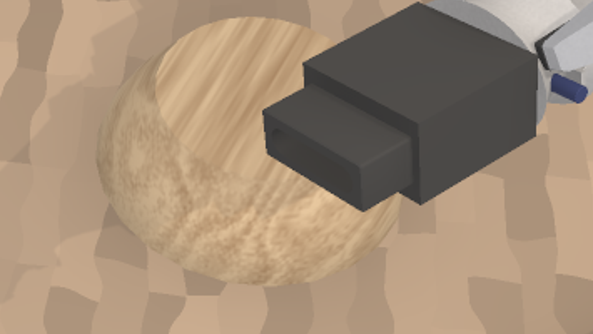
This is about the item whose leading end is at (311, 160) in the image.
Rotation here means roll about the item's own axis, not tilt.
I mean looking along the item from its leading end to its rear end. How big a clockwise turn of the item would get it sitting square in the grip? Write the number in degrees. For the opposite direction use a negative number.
-20

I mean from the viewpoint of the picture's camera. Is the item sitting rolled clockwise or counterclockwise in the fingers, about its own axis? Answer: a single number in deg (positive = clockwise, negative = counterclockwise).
20

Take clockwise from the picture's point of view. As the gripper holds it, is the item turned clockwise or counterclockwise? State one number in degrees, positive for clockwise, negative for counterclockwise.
20

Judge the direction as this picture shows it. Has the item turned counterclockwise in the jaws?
No
